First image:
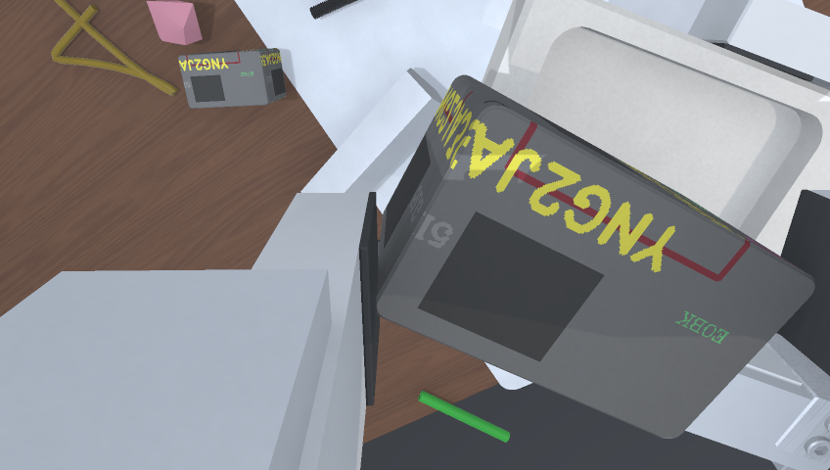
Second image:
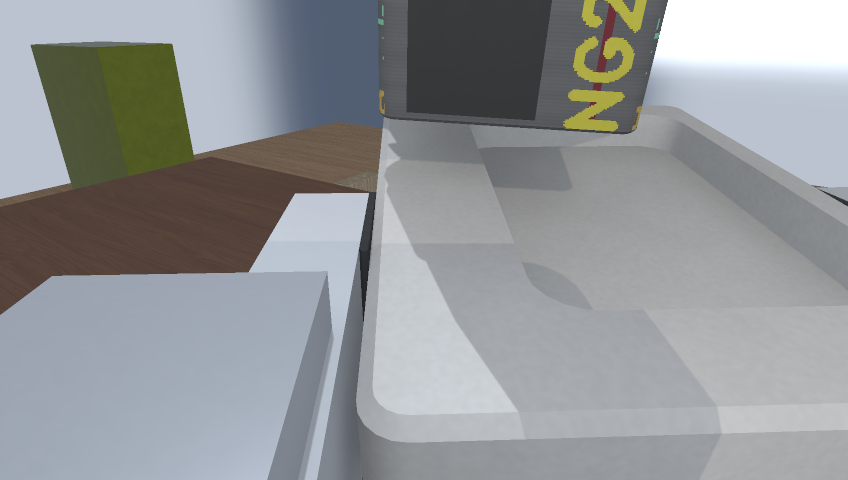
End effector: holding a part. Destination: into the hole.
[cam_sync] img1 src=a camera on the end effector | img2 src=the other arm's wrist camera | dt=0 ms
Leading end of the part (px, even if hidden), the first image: (535, 210)
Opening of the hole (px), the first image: (653, 165)
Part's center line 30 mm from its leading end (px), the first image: (584, 280)
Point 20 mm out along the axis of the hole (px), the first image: (701, 197)
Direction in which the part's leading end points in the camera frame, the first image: [-0.02, -0.39, 0.92]
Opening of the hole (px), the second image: (628, 176)
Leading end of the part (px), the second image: (501, 77)
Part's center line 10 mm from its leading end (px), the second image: (508, 14)
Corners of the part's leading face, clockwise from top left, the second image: (426, 44), (575, 52), (635, 135), (380, 118)
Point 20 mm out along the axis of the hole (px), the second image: (661, 26)
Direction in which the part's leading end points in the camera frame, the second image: [-0.03, 0.86, 0.51]
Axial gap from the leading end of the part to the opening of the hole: 9 mm
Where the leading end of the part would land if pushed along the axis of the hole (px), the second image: (498, 128)
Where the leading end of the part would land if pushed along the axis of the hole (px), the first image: (526, 195)
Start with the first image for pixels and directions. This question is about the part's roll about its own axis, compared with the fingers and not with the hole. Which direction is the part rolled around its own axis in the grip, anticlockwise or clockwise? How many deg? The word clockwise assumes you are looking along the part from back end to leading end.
Clockwise, 28°
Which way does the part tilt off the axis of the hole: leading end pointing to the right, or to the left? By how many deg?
Left, 2°
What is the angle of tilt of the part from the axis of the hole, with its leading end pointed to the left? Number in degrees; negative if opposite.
2
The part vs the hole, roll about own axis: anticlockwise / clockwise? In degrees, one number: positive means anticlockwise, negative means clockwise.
-9
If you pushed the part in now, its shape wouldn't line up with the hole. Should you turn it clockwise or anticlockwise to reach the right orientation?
Turn it anticlockwise.
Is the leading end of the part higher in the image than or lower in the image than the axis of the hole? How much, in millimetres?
Lower, 7 mm
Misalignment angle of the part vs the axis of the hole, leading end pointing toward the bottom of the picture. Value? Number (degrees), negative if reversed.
1
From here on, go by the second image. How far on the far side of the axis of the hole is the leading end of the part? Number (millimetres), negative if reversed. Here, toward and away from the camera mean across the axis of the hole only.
17
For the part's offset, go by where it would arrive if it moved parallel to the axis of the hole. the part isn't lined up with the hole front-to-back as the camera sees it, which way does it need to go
forward, toward the camera
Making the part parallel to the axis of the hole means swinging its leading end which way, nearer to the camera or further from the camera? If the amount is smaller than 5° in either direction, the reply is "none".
none
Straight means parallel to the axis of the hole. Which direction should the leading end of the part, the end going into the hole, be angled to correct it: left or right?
right
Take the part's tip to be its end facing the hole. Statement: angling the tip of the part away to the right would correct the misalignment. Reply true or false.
true
